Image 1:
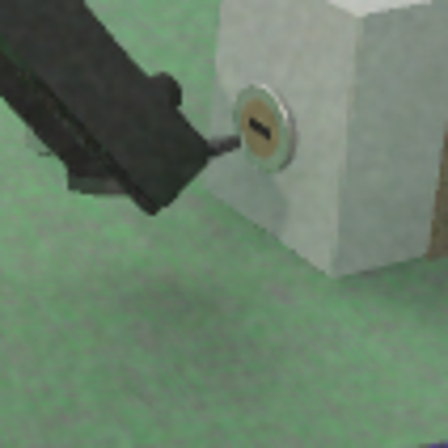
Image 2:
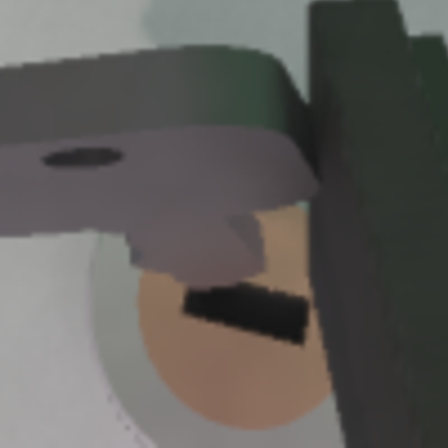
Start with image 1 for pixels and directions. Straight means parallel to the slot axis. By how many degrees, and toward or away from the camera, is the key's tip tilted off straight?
6 degrees, away from the camera.

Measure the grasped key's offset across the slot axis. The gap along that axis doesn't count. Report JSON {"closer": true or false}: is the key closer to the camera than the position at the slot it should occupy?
{"closer": true}

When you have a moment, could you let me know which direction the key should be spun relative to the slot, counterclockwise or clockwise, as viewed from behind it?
Clockwise

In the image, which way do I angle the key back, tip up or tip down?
Tip down

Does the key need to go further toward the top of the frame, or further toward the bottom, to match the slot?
Further toward the top
